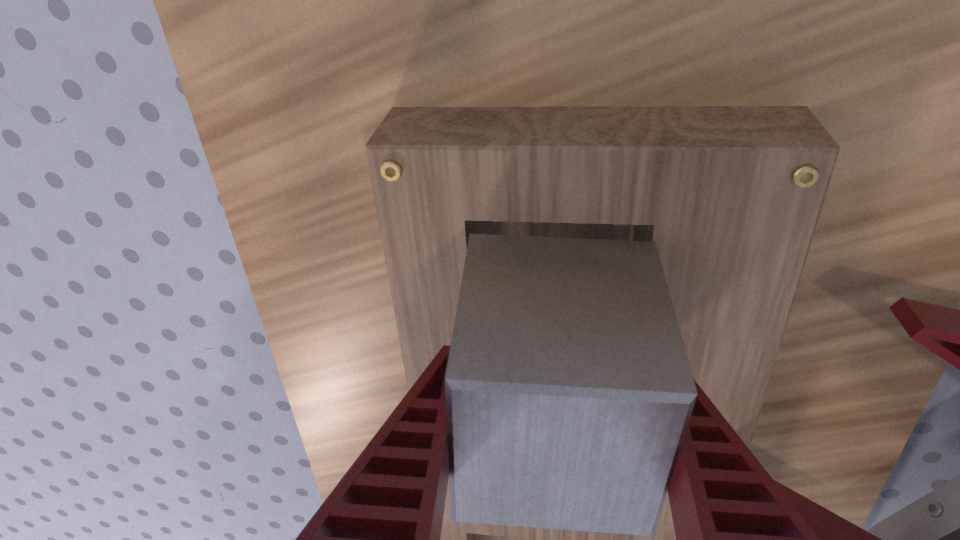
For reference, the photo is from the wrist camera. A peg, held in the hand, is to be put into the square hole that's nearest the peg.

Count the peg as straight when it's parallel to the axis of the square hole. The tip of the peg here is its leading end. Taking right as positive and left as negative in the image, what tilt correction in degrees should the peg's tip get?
4°

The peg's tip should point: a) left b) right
b

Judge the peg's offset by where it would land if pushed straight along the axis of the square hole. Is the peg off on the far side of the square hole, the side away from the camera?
Yes

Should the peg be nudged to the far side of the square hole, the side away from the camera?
No

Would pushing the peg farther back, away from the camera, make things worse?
Yes

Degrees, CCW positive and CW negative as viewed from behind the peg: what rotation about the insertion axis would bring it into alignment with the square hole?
3°

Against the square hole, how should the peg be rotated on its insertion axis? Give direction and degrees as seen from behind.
Anticlockwise 3°
